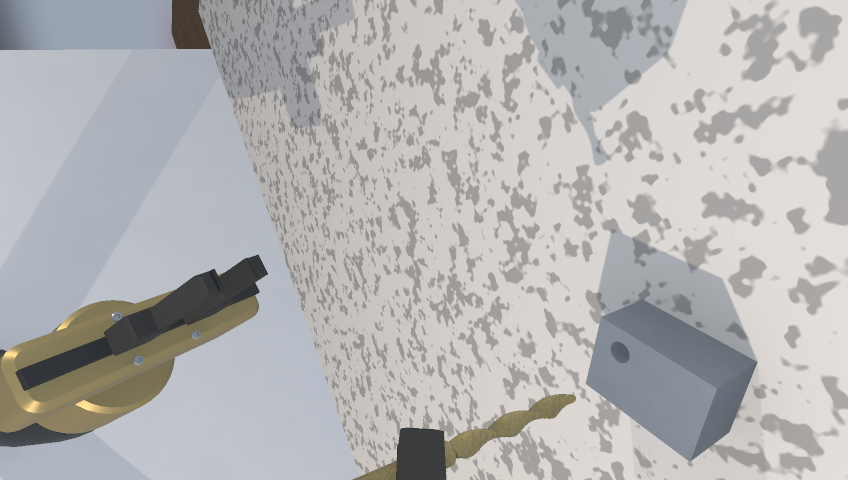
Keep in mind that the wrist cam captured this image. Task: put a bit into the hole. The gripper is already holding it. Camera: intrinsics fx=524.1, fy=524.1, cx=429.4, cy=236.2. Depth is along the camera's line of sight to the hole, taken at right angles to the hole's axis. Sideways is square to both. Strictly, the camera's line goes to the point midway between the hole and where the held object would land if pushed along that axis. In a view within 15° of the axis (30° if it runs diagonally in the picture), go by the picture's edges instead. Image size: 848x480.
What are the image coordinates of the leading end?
(568, 399)
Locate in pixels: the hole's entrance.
(619, 352)
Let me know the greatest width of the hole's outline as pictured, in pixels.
24
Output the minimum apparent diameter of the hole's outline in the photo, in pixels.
16
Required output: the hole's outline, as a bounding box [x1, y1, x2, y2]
[610, 341, 629, 363]
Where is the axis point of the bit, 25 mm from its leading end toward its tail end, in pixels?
(512, 423)
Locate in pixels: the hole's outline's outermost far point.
(612, 356)
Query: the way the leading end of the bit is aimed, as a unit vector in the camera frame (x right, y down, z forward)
[0.81, -0.12, 0.57]
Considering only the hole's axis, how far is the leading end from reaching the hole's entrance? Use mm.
36.3 mm
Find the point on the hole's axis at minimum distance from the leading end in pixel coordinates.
(551, 386)
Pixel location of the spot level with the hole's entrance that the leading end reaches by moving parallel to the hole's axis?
(637, 362)
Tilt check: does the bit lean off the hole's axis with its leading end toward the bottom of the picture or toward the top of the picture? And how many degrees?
2.5 degrees down
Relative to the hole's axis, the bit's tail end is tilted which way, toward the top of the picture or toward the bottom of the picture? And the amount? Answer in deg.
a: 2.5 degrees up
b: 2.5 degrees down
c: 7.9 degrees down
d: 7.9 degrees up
a
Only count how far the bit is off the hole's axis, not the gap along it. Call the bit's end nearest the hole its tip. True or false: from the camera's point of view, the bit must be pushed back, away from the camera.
True
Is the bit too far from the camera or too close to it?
Too close to the camera, by 4.8 mm.
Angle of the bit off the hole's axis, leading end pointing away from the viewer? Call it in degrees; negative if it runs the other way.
4.6
